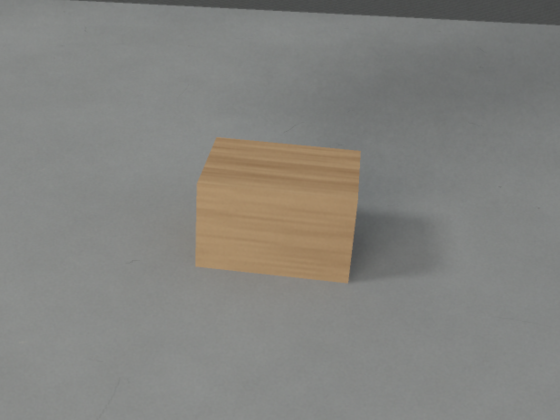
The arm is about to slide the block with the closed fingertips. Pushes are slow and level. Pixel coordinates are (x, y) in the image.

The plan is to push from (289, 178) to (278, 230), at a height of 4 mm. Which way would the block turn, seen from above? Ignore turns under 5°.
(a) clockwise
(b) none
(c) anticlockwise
b
